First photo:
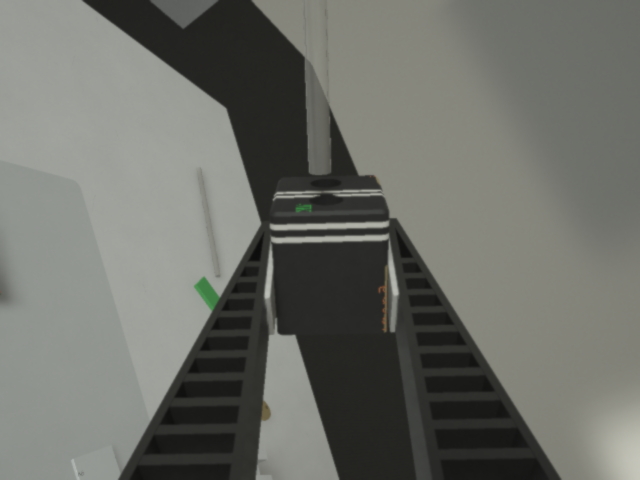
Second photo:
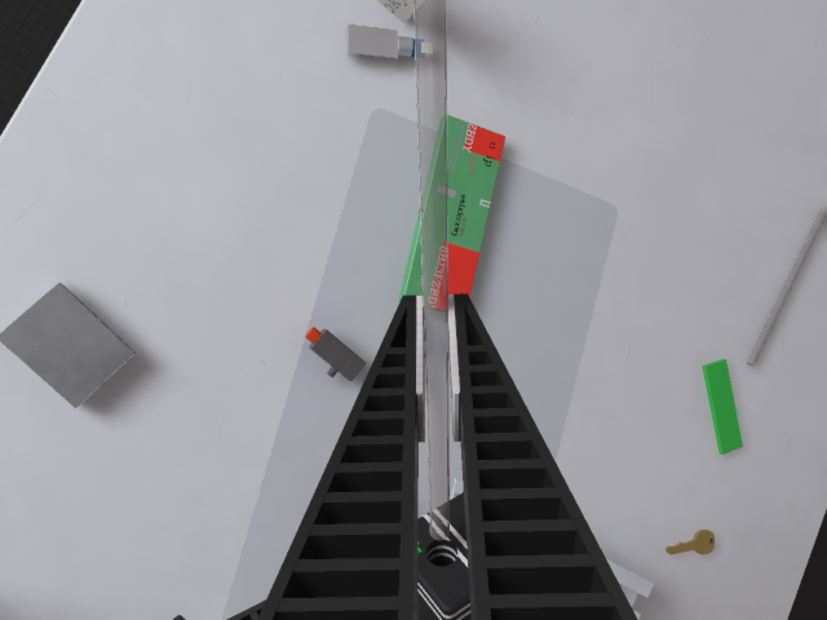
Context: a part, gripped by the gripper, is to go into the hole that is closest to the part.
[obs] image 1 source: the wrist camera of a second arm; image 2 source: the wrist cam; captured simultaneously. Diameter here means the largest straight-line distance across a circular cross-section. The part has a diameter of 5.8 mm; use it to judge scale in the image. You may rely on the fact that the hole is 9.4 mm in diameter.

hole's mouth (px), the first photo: (326, 199)
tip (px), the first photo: (320, 172)
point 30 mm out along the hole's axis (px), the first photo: (323, 84)
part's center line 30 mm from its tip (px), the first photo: (316, 52)
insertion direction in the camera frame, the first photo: [0.03, 0.93, 0.37]
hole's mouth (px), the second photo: (441, 552)
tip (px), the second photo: (439, 532)
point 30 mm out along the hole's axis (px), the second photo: (440, 484)
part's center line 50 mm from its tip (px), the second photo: (437, 404)
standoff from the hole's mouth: 7.6 mm
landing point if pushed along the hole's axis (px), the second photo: (440, 548)
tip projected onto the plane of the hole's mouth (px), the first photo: (320, 199)
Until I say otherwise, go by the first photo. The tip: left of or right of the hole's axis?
left
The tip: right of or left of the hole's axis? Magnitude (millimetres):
left, 1.4 mm
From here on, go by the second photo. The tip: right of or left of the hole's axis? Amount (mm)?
left, 0.4 mm
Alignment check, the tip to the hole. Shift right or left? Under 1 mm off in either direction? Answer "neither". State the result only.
neither
